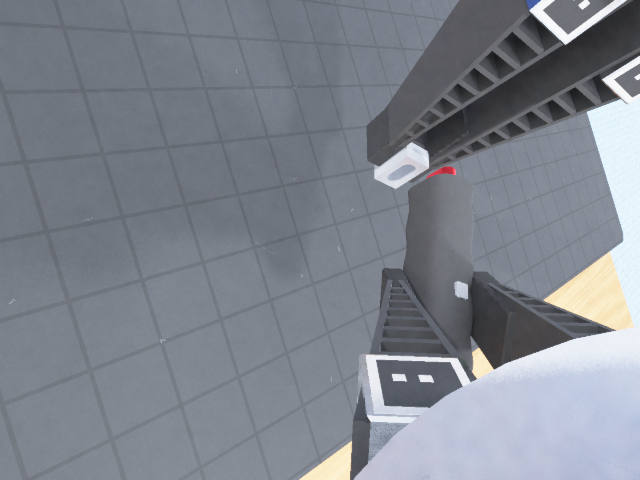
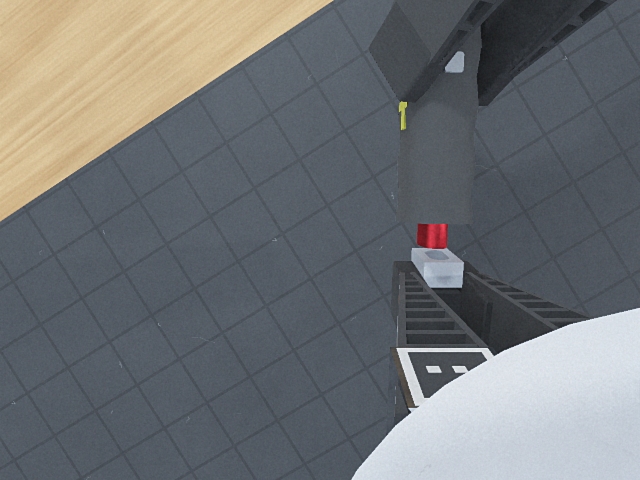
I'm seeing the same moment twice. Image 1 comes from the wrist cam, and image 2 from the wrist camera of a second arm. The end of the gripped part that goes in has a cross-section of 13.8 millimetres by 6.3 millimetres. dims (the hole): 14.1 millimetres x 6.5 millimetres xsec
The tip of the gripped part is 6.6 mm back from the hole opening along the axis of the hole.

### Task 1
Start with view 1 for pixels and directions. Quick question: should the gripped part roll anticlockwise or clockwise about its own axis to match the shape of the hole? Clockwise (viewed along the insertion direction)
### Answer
clockwise
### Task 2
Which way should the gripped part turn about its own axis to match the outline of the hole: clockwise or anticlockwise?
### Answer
clockwise
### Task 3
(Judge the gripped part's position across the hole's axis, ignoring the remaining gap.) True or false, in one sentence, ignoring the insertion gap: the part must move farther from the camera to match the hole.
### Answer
True, it must move farther from the camera.
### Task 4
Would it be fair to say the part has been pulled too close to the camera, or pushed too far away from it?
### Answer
pulled
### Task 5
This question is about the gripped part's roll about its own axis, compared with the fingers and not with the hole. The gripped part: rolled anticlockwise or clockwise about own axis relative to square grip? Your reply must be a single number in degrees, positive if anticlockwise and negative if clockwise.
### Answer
-29
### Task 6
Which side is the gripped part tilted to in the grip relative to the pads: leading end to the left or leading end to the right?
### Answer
right
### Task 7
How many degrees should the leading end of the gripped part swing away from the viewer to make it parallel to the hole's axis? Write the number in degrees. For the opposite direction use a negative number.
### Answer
4
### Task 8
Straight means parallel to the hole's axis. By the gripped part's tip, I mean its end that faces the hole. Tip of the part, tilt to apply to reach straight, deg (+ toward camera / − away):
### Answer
-4°
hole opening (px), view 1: [401, 173]
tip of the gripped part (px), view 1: [440, 174]
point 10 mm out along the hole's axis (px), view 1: [401, 193]
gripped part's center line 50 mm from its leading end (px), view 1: [436, 296]
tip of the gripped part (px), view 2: [431, 246]
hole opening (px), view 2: [436, 254]
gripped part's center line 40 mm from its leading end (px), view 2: [436, 109]
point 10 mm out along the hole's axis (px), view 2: [437, 225]
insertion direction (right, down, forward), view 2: [0.00, 0.98, 0.21]
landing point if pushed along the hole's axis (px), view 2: [430, 267]
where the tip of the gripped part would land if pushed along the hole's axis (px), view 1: [439, 160]
